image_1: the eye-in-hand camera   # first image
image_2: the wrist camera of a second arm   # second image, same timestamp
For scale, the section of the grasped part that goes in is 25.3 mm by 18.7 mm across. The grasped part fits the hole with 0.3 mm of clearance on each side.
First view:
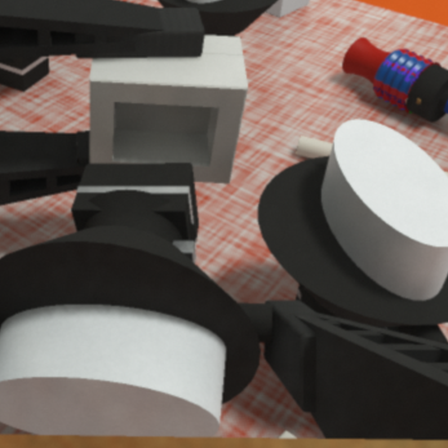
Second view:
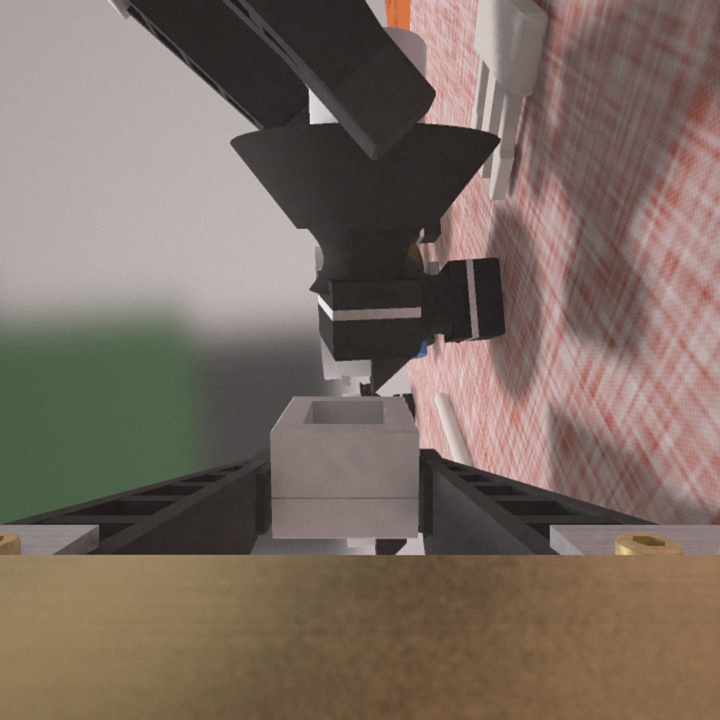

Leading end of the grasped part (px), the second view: (365, 346)
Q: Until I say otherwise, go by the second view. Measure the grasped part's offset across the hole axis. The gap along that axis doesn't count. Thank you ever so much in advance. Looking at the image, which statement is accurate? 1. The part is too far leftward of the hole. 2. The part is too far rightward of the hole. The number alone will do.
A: 2
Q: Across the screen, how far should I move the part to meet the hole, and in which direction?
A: 4 mm to the left
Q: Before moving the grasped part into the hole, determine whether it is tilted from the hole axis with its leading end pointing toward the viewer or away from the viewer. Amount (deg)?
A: Away, 7.9 degrees
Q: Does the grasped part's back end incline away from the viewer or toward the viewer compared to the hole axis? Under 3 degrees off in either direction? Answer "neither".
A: Toward
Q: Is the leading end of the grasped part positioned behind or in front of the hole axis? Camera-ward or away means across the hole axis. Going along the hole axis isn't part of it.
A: In front
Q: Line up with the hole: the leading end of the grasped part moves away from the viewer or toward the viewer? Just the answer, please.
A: Away
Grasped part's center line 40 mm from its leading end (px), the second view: (364, 166)
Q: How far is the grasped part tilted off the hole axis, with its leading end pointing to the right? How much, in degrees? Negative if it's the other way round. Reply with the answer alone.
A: 0.4
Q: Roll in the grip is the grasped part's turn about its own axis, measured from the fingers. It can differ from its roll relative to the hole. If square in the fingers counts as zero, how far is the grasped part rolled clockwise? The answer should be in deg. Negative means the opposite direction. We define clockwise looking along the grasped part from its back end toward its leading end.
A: -8.3
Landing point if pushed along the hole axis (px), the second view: (365, 415)
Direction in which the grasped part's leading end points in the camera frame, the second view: [0.01, 0.97, 0.26]
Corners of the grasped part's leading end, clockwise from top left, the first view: (90, 163), (190, 162), (196, 218), (103, 217)
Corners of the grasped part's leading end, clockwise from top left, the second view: (321, 337), (389, 334), (416, 357), (335, 361)
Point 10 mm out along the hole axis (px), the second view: (346, 371)
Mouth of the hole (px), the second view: (347, 411)
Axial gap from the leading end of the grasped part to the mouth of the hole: 16 mm
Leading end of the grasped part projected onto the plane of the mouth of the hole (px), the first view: (145, 148)
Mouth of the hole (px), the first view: (163, 135)
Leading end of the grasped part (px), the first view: (144, 191)
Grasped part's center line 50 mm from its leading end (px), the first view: (102, 368)
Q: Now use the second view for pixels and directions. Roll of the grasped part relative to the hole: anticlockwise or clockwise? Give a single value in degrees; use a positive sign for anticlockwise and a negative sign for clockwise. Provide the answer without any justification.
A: 11.0
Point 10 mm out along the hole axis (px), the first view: (163, 161)
